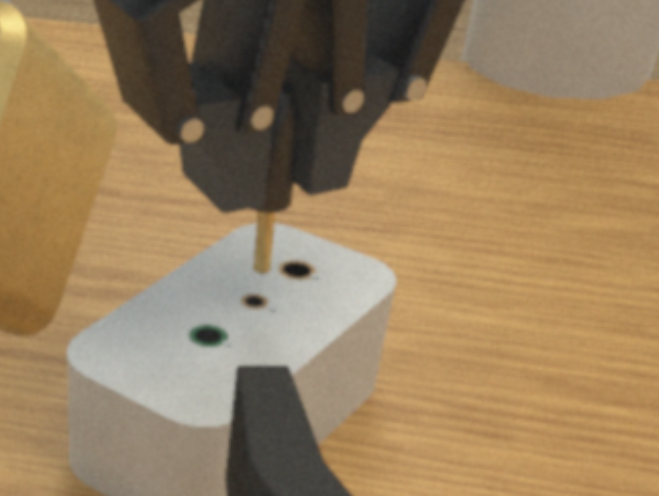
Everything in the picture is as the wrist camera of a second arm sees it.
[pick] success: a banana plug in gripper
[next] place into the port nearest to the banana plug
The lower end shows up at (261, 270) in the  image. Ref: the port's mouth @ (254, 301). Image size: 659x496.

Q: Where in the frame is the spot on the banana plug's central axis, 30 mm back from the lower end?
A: (271, 149)

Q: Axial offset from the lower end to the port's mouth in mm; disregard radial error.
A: 9 mm

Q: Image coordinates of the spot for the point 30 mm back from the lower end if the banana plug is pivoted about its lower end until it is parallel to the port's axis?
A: (275, 148)

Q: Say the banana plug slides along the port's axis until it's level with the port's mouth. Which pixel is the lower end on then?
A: (257, 304)

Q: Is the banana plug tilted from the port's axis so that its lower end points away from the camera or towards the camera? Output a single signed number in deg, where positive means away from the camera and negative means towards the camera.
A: 2

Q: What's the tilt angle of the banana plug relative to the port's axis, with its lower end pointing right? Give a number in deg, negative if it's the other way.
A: 1

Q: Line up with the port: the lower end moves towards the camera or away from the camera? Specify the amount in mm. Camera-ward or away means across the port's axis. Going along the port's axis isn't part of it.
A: Away, 1 mm

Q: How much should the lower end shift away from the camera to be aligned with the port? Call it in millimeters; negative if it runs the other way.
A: 1
